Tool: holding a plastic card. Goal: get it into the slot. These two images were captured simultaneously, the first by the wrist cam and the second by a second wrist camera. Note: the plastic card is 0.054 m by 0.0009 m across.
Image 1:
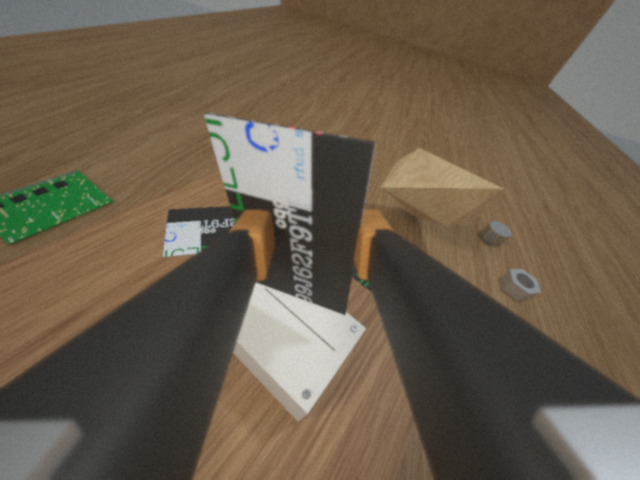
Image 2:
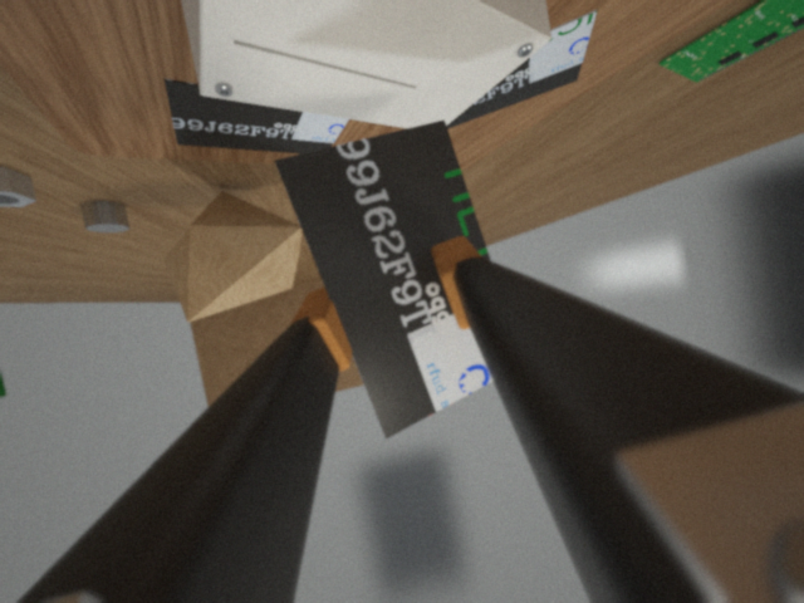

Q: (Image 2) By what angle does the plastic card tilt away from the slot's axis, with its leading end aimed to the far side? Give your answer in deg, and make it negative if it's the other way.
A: -4
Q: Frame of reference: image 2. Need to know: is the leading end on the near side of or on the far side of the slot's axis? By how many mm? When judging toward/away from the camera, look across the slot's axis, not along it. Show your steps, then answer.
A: Image 2: leading end at [365, 138], slot at [340, 68]
Image 1: leading end at [296, 297], slot at [297, 317]
Let g be the gap along the axis, d the offset away from image 2's camera, and s the offset to the right in image 2
s ≈ 3.6 mm
In image 2 it looks 17.1 mm out along the axis: 0.81 g + 0.58 d - 0.01 s = 17.1
In image 1 it looks 9.7 mm out along the axis: 0.4 g + 0.91 d - 0.06 s = 9.7
Solving: g = 19.5 mm, d = 2.3 mm
Answer: Far side, 2.3 mm
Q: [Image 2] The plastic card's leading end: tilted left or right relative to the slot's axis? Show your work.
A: Leading end at [365, 138]
50 mm back along its center line: [423, 296]
If it were straight, that would be at [396, 304]
The difference has a component of 28.3 px right
At about 3.24 px/mm, that's 28.3 / 3.24 = 8.7 mm
Its tail end leans asin(8.7 / 50) = 10° that way, so its leading end points left
Answer: Left
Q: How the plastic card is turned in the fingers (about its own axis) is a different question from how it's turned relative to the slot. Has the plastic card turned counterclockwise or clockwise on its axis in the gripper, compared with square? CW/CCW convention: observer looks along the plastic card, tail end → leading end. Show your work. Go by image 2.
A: Across its leading end, its midline runs from [279, 159] to [440, 120]
Square in the fingers, that would run from [288, 172] to [448, 102]
So it's rolled about 23° clockwise
Answer: Clockwise
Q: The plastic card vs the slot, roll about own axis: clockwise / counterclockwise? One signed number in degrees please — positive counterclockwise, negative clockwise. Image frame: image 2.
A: 16
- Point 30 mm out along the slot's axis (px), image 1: [305, 292]
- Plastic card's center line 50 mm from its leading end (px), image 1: [289, 223]
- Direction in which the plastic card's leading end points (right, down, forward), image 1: [-0.02, 0.72, 0.69]
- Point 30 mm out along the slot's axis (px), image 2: [359, 173]
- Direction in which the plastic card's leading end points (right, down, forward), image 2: [-0.35, -0.93, -0.12]
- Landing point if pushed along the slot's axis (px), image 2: [353, 72]
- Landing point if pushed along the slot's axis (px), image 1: [292, 312]
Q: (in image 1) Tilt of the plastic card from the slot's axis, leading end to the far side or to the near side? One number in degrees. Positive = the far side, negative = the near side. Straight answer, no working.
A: -4
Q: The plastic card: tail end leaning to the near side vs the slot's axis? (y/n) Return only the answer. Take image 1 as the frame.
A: No
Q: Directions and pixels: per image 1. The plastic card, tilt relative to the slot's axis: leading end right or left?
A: Right
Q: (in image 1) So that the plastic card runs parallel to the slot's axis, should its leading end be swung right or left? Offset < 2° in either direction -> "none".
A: Left
